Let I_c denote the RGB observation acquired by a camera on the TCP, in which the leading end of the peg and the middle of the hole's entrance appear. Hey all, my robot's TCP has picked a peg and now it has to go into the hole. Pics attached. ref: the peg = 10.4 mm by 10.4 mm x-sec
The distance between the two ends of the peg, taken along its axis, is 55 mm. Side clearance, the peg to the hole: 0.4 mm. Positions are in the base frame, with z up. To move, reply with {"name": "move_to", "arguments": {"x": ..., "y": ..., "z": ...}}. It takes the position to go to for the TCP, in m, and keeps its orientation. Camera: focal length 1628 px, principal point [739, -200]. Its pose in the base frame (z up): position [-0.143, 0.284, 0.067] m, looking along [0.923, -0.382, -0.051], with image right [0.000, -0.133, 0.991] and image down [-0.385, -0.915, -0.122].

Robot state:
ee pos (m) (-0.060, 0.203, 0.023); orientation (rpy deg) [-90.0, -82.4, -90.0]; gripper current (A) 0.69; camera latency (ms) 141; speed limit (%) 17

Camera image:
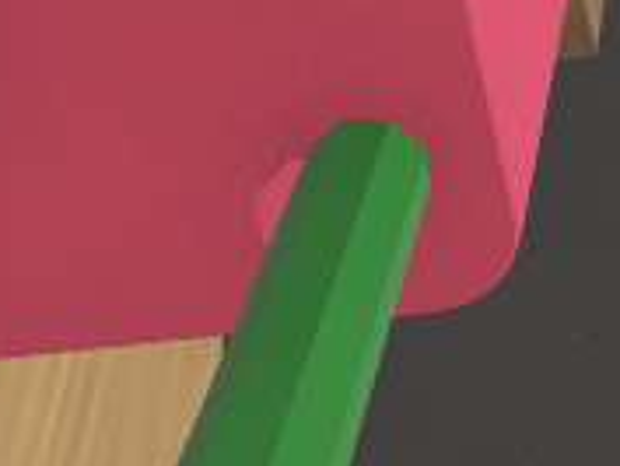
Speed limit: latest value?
17%
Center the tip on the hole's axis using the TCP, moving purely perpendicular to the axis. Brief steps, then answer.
Now at (-0.060, 0.203, 0.023)
Move by (0.000, -0.005, -0.005)
x: -0.060 + 0.000 = -0.060
y: 0.203 - 0.005 = 0.198
z: 0.023 - 0.005 = 0.018
Answer: {"name": "move_to", "arguments": {"x": -0.060, "y": 0.198, "z": 0.018}}
